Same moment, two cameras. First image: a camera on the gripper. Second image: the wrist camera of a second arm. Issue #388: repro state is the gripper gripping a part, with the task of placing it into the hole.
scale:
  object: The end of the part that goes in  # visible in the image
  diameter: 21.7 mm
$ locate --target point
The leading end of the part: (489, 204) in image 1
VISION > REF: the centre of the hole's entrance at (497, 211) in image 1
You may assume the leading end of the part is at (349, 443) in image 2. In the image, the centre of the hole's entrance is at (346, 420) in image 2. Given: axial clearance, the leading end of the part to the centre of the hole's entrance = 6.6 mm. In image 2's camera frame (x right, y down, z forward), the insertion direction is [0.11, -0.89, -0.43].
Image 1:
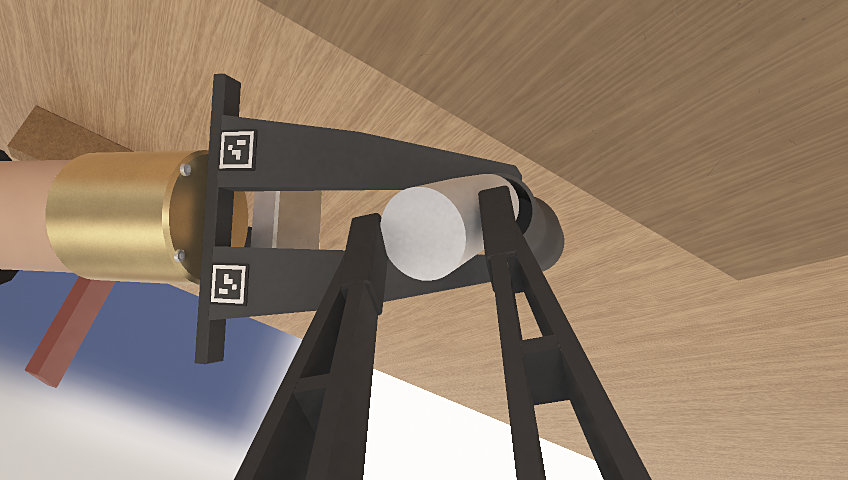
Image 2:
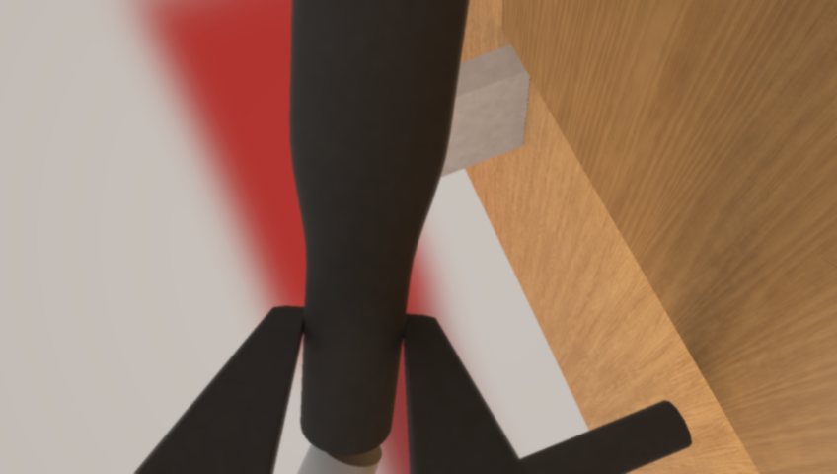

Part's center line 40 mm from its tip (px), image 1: (432, 229)
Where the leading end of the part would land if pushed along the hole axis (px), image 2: (351, 425)
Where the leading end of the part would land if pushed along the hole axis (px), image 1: (492, 207)
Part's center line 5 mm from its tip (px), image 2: (343, 458)

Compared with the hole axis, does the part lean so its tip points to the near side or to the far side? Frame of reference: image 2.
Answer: Far side

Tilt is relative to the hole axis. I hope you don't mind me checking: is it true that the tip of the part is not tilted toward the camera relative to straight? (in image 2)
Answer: Yes
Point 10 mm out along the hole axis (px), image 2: (344, 448)

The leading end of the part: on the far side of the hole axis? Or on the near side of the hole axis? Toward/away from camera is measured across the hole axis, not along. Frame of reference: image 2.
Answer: Near side

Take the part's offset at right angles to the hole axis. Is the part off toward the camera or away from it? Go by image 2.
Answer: toward

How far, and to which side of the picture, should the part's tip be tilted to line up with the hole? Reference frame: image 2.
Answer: 16.0° to the left

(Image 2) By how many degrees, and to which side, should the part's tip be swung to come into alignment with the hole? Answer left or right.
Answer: 16.0 degrees, left
